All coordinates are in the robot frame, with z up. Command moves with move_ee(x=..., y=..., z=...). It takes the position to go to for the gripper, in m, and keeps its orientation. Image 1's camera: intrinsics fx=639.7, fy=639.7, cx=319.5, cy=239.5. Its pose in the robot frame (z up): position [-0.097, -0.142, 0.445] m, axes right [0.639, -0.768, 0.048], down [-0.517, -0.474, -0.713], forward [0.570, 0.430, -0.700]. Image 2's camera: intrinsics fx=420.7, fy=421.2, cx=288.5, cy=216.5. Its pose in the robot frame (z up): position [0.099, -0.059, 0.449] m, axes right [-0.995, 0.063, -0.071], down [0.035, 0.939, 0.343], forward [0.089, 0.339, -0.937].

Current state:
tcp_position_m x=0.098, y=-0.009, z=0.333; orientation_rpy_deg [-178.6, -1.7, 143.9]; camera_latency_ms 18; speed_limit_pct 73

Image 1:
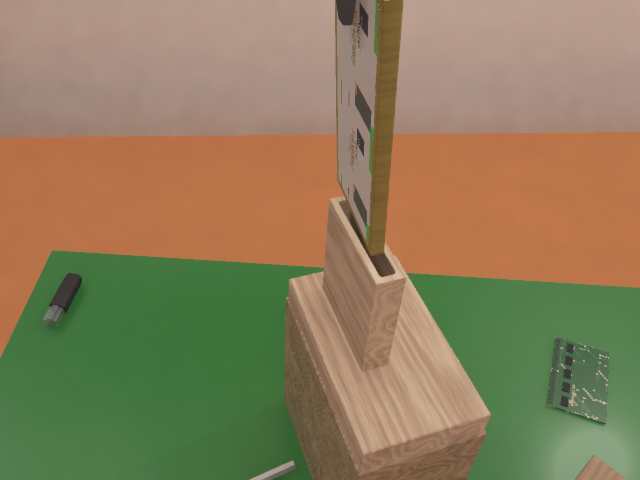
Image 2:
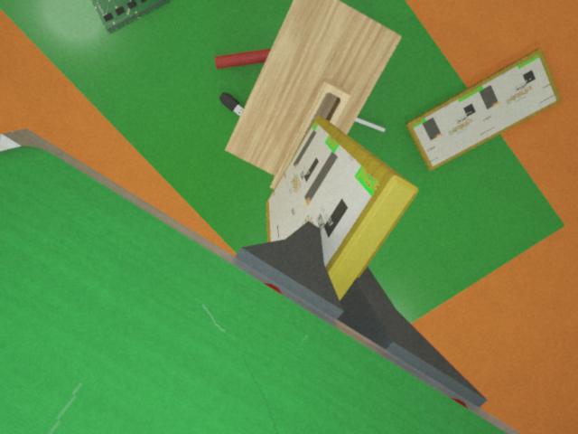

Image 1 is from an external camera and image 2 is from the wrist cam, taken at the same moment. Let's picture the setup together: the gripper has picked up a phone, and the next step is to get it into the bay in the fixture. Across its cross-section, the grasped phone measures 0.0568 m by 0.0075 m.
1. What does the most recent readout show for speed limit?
73%
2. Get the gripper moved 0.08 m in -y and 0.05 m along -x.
move_ee(x=0.048, y=-0.089, z=0.333)
